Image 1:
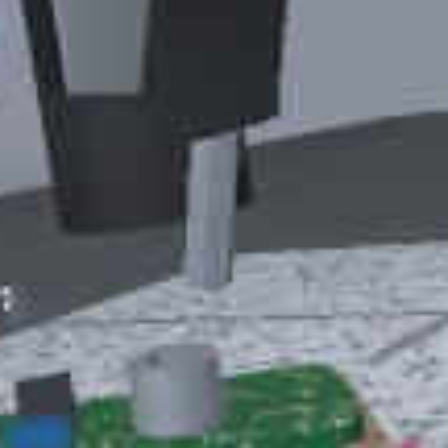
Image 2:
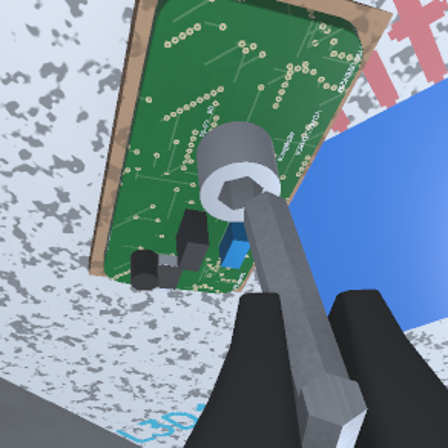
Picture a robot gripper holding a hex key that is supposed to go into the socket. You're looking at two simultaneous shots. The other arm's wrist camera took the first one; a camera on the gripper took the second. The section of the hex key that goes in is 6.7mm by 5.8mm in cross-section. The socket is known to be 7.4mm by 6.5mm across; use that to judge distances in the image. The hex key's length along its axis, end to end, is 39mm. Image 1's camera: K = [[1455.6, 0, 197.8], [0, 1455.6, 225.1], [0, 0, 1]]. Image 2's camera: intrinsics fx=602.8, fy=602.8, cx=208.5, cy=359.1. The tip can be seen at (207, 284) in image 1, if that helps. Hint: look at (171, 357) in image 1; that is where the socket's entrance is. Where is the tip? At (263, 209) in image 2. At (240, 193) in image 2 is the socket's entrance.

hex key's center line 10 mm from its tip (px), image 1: (211, 210)
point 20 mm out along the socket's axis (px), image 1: (148, 211)
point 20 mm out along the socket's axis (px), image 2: (254, 298)
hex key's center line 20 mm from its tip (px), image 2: (294, 308)
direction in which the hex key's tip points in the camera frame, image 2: [-0.12, -0.75, 0.65]
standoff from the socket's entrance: 9.1 mm
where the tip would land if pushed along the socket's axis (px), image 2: (256, 163)
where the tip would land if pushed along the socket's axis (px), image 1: (217, 350)
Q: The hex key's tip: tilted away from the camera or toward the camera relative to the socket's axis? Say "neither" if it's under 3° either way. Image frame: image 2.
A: away
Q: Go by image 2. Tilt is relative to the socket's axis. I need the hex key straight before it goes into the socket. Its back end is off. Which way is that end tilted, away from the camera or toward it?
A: Toward the camera.
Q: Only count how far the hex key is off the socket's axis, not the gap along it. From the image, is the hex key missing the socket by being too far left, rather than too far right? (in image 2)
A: No
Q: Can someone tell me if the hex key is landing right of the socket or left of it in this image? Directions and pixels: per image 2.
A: It's landing right of it.
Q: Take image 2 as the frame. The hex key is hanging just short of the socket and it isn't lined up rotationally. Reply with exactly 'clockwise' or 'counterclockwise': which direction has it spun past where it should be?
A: counterclockwise
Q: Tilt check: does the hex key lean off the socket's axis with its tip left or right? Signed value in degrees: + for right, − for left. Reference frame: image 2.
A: -4.7
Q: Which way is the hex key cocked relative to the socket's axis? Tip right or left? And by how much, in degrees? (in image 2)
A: left, 4.7°
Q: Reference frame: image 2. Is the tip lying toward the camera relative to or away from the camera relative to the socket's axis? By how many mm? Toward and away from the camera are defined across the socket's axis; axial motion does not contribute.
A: toward, 5.4 mm
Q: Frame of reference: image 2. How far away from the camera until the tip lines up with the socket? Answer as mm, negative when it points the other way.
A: 5.4
